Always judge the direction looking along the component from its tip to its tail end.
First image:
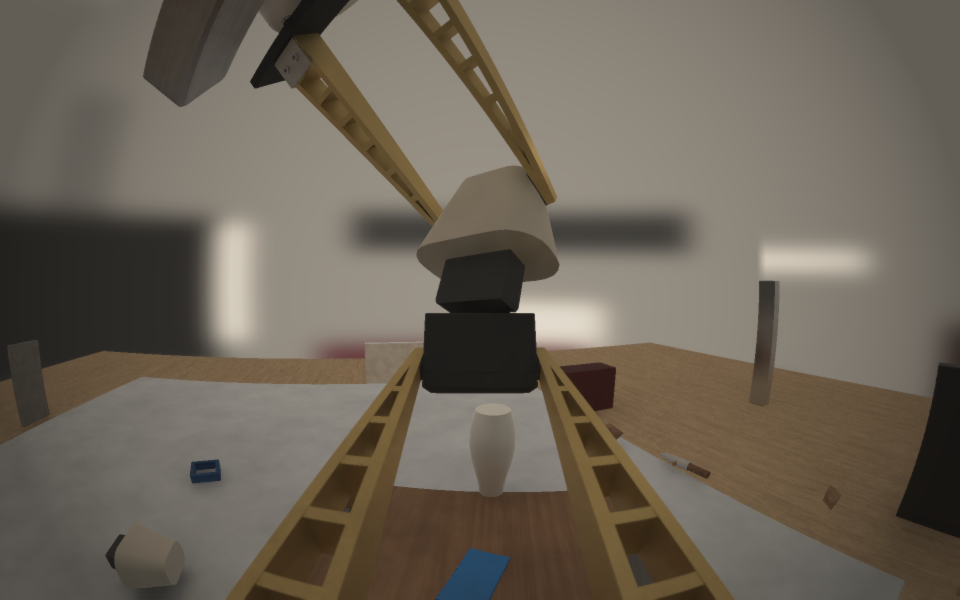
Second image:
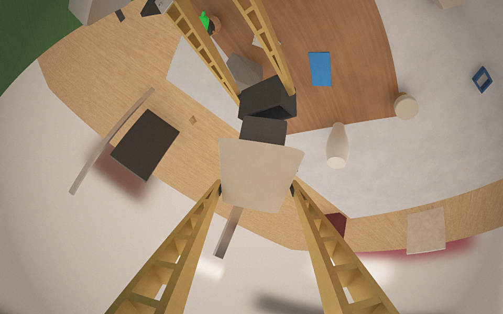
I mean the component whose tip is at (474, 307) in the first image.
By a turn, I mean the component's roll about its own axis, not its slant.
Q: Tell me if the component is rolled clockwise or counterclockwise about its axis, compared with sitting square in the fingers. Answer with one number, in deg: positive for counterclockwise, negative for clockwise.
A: -9
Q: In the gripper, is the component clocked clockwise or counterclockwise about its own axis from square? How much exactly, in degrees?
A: Clockwise, 9°
